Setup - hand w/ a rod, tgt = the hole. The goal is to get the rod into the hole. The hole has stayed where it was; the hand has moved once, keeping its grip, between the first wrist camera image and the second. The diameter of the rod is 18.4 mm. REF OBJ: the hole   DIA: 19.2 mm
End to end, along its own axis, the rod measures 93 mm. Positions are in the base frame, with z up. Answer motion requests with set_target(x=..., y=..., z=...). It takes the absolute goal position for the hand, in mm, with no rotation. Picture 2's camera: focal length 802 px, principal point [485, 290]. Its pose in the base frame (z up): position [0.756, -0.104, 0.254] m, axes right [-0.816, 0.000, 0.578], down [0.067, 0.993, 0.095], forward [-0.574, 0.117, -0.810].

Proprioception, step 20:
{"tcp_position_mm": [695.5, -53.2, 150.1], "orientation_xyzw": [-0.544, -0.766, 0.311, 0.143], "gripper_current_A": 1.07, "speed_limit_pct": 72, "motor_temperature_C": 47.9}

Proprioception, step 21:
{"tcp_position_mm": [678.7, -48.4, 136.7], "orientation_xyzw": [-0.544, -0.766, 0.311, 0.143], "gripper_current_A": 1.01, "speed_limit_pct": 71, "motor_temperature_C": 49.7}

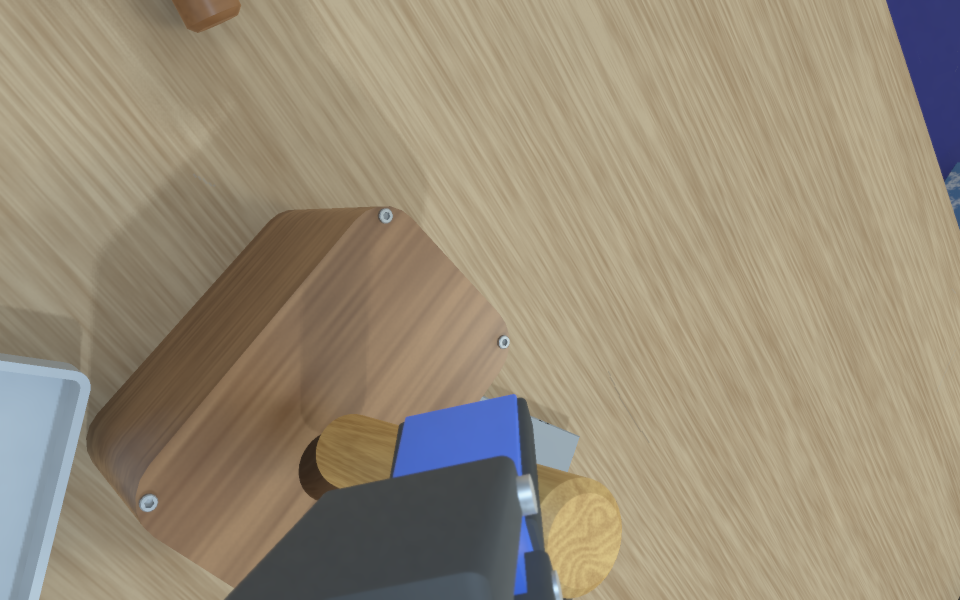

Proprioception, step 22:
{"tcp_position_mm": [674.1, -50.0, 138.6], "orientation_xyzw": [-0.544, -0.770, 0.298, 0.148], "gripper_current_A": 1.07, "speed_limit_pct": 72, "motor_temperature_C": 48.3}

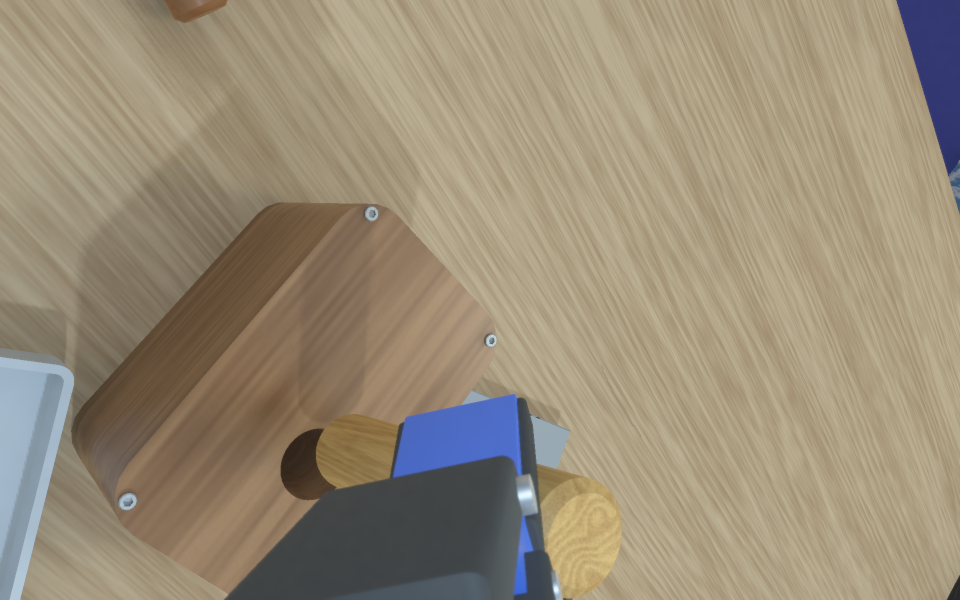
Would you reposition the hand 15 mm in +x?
set_target(x=689.1, y=-50.0, z=138.6)
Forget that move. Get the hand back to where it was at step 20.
set_target(x=695.5, y=-53.2, z=150.1)
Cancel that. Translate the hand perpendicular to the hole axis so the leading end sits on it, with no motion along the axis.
set_target(x=677.5, y=-43.3, z=138.6)
